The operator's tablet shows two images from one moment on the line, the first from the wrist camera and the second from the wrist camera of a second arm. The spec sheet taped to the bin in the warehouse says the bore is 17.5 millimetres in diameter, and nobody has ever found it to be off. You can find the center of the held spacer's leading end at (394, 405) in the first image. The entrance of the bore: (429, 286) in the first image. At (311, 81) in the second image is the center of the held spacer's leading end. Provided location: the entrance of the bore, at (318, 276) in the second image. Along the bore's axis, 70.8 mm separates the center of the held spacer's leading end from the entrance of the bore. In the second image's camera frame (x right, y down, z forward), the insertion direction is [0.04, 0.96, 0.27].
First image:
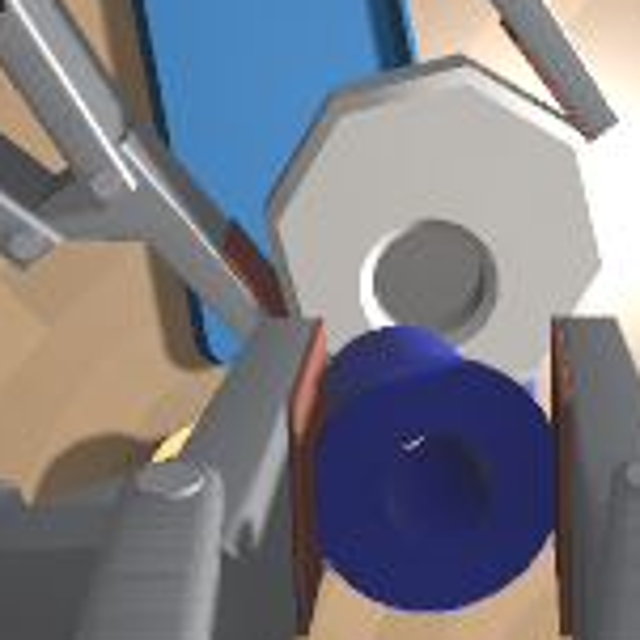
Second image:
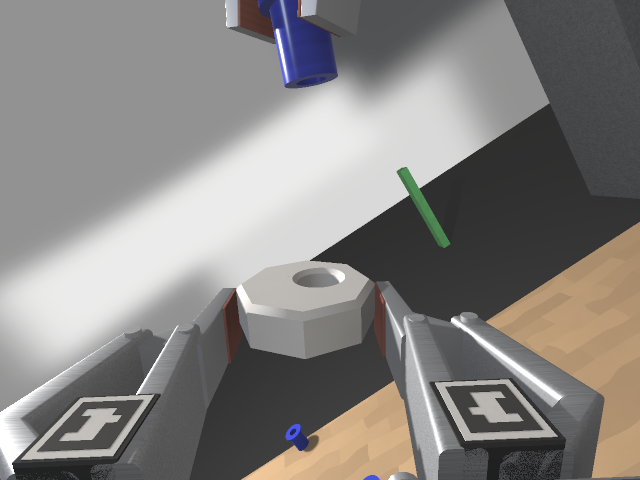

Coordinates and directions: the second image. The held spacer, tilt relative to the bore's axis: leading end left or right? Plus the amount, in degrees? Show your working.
Leading end at (311, 81)
20 mm back along its center line: (298, 11)
If it were straight, that would be at (308, 8)
The difference has a component of 9.6 px left
At about 3.32 px/mm, that's 9.6 / 3.32 = 2.9 mm
Its back end leans asin(2.9 / 20) = 8° that way, so its leading end points right
=> Right, 8 deg
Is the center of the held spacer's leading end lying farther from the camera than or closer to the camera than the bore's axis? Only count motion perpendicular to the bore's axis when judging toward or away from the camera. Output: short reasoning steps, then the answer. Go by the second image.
The second image: leading end at (311, 81), bore at (318, 276)
The first image: leading end at (394, 405), bore at (429, 286)
Let g be the gap along the axis, d the offset away from the second image's camera, and s the offset to the right in the second image
s ≈ 0.5 mm
In the second image it looks 61.4 mm out along the axis: 0.93 g + 0.37 d = 61.4
In the first image it looks 11.6 mm out along the axis: 0.3 g + 0.85 d + 0.44 s = 11.6
Solving: g = 70.6 mm, d = -11.5 mm
=> Closer
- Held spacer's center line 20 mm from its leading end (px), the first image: (430, 473)
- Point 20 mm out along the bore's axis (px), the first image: (436, 328)
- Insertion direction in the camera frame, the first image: [-0.07, -0.19, 0.98]
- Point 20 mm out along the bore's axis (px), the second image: (316, 228)
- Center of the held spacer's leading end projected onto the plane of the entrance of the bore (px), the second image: (320, 288)
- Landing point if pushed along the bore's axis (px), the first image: (381, 230)
